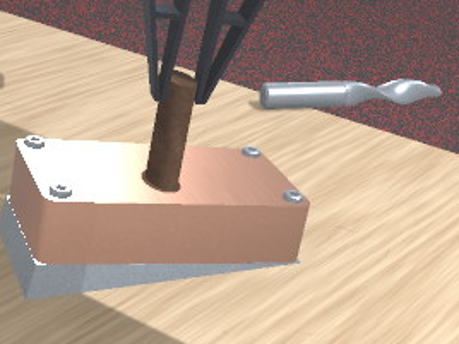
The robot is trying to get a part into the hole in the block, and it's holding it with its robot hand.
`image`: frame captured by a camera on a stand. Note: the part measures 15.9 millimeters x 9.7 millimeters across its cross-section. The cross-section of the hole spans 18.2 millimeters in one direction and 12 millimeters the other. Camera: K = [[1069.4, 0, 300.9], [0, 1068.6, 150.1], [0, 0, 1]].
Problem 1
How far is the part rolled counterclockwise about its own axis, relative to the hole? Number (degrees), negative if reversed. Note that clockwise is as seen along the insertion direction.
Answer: 0

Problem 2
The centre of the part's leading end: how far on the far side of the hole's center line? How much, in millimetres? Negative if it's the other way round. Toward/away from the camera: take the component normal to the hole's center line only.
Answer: 0.6

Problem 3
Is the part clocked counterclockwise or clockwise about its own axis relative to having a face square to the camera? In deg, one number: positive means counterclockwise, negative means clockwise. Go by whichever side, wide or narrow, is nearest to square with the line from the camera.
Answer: 22

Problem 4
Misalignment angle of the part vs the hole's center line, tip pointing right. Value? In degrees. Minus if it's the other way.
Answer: 0

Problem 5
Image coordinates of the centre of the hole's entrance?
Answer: (160, 180)

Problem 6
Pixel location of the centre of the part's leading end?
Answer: (161, 179)

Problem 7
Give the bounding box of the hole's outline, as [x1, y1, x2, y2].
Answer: [140, 169, 180, 192]

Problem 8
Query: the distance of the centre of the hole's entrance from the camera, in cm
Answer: 34.2 cm

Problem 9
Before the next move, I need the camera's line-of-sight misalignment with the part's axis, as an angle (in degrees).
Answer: 68

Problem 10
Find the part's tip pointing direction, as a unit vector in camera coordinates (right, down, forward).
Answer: [-0.21, 0.92, 0.33]

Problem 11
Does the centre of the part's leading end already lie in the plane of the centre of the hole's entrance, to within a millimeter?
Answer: Yes

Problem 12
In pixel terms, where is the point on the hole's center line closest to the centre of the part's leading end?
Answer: (160, 180)

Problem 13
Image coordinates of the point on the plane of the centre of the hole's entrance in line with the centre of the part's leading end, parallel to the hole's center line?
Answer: (161, 180)

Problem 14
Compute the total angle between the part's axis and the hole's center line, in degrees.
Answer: 0
